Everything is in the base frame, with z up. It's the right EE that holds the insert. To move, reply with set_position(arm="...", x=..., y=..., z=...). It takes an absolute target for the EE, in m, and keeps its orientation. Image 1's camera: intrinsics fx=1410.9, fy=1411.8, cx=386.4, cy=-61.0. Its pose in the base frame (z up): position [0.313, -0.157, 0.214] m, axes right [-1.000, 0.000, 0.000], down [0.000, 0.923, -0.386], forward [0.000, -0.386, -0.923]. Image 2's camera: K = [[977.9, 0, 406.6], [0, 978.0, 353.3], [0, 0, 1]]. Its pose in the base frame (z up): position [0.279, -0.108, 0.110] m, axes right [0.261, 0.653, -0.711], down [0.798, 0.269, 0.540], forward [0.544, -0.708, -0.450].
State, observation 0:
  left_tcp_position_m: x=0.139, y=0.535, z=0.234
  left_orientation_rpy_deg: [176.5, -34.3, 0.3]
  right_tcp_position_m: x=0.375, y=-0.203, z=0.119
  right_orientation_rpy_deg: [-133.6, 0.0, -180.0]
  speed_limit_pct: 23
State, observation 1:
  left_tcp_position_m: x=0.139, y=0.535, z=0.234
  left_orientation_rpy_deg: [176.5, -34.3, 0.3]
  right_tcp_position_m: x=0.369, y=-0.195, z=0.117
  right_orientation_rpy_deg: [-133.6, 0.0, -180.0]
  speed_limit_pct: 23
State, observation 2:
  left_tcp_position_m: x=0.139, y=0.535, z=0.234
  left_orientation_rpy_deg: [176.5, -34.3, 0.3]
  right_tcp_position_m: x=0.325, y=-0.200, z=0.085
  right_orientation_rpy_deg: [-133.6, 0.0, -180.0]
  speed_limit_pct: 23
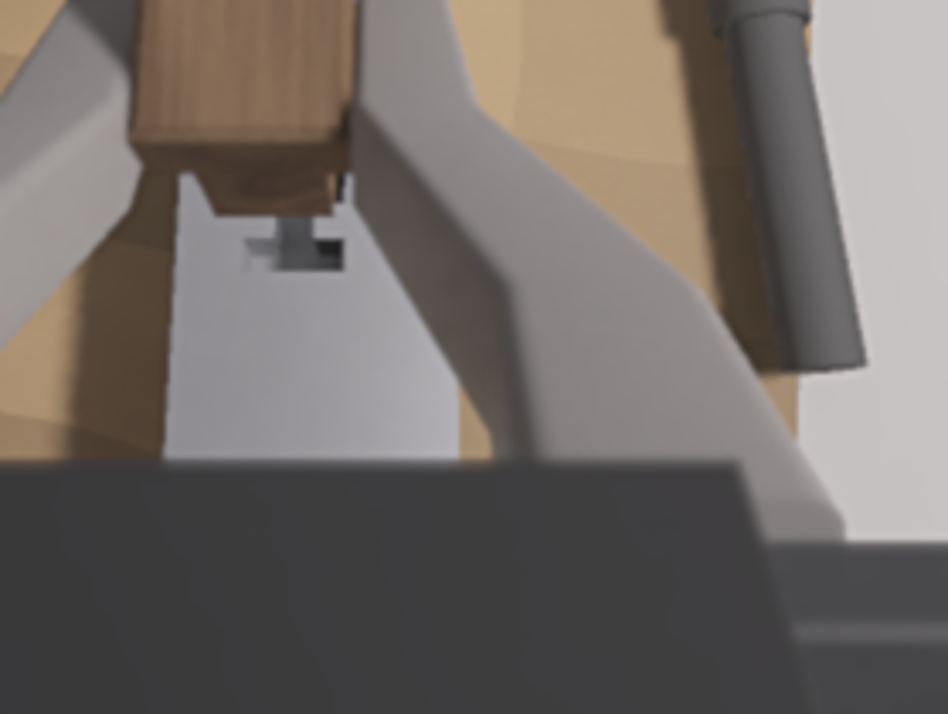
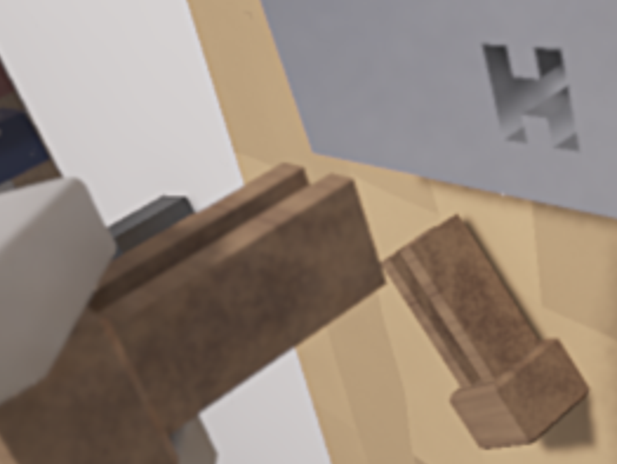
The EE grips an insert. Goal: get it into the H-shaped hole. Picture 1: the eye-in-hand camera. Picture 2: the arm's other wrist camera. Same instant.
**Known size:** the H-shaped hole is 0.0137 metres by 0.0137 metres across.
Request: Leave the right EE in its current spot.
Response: set_position(arm="right", x=0.325, y=-0.200, z=0.085)
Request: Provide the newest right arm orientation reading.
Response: [-133.6, 0.0, -180.0]
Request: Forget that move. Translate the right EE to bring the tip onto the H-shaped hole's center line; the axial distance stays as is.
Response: set_position(arm="right", x=0.325, y=-0.200, z=0.085)
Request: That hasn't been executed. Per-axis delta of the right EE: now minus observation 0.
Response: x=-0.050, y=0.003, z=-0.034
